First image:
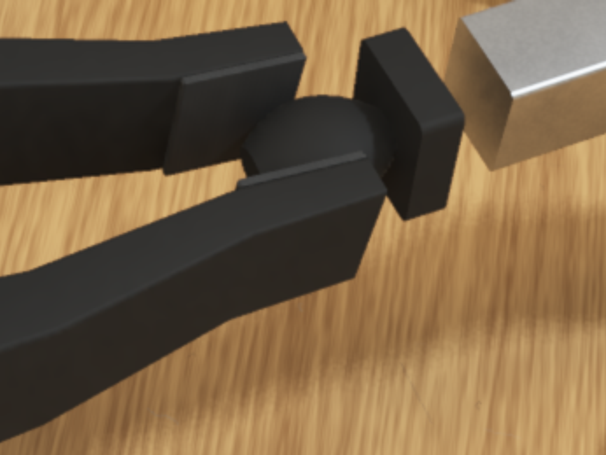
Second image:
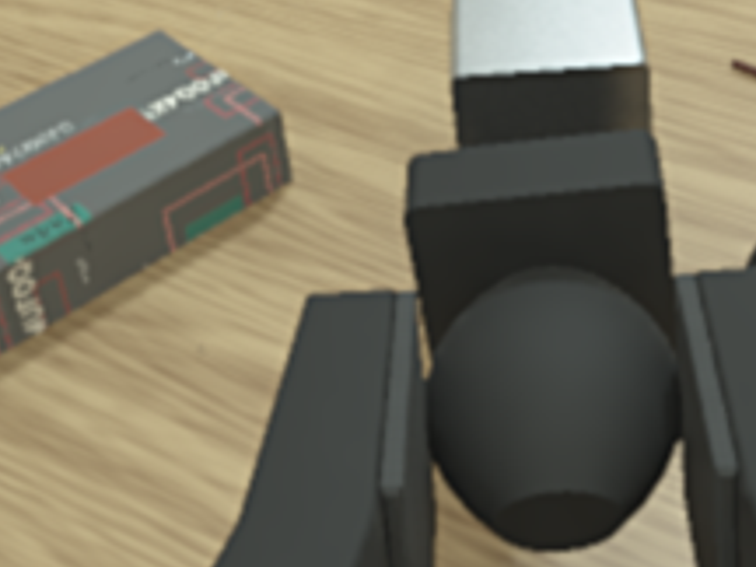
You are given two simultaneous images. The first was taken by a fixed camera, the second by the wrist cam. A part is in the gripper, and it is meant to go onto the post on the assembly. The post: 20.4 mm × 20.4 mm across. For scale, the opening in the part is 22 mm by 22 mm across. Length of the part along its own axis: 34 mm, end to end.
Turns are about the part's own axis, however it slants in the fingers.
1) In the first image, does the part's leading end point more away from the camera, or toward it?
Away

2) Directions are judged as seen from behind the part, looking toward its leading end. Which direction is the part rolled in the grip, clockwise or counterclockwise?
Counterclockwise
